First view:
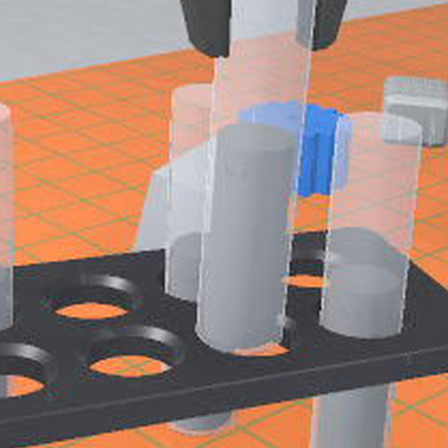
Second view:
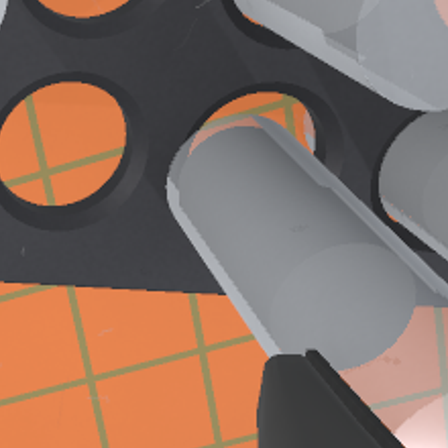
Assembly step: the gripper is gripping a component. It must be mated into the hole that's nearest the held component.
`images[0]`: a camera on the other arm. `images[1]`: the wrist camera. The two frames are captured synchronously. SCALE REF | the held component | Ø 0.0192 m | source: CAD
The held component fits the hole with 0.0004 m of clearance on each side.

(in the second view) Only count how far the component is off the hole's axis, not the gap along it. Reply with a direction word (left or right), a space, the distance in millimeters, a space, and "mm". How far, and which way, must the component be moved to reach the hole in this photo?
right 4 mm
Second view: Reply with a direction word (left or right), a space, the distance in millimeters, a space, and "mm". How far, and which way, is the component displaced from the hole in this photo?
left 4 mm
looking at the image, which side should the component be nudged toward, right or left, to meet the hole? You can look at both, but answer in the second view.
right
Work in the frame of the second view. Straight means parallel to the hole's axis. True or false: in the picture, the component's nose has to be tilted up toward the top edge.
False
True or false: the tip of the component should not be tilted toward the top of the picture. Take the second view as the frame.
True
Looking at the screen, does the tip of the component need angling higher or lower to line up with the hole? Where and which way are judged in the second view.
Lower
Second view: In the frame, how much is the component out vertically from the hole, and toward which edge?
2 mm, toward the bottom edge
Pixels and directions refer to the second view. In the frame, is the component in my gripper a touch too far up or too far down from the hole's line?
down
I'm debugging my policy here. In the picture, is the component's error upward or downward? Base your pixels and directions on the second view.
Downward
